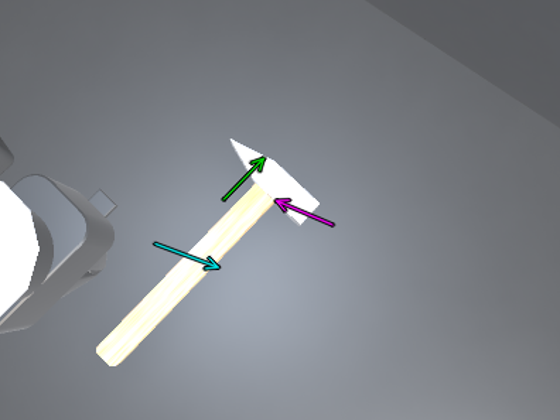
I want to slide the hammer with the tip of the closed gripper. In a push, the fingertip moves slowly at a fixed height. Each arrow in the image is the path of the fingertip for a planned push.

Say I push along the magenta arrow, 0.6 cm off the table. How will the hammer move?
It slides along with almost no turn.
